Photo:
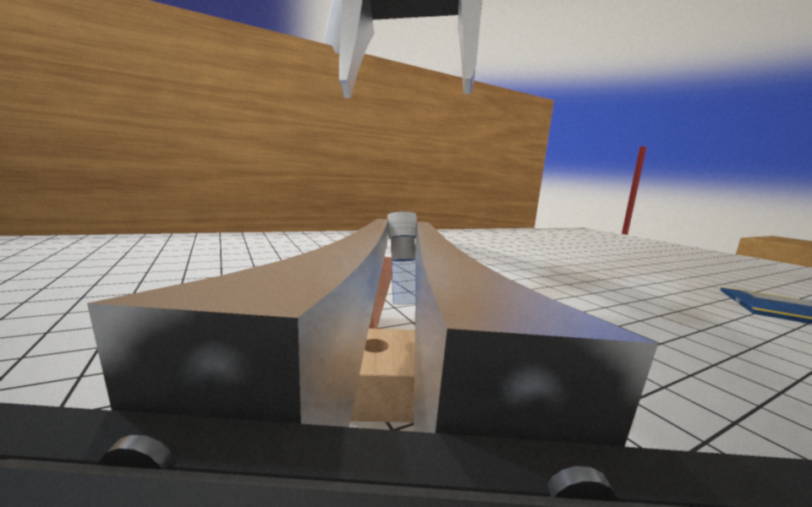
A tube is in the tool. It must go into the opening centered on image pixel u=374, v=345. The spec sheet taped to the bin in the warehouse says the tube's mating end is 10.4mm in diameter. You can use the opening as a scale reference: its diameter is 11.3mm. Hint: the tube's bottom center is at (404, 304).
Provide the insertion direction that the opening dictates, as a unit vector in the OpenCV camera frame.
[-0.07, 0.97, 0.22]

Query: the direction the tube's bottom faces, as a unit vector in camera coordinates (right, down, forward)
[0.03, 0.99, -0.13]

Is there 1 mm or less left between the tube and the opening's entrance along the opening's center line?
no

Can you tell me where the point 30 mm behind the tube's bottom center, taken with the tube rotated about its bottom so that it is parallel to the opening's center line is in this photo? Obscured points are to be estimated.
(409, 234)

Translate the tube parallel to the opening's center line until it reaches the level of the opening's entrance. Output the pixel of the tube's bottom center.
(402, 335)

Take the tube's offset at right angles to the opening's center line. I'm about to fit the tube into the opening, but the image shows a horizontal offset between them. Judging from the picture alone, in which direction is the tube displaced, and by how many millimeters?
Right, 11.2 mm.

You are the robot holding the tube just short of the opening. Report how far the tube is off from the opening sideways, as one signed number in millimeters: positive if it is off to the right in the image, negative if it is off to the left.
+11.2 mm

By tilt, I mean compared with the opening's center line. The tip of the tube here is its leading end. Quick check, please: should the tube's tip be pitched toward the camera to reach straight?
No

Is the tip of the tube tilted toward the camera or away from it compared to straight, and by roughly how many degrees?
Toward the camera, 20°

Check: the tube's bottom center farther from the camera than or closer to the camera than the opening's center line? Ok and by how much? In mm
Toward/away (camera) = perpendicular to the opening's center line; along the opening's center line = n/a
farther, 10.1 mm

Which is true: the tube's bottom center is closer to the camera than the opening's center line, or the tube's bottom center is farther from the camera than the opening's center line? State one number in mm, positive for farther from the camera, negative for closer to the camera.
10.1

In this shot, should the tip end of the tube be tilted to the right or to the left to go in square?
It should be tilted to the left.

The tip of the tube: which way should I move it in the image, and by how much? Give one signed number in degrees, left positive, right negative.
5°
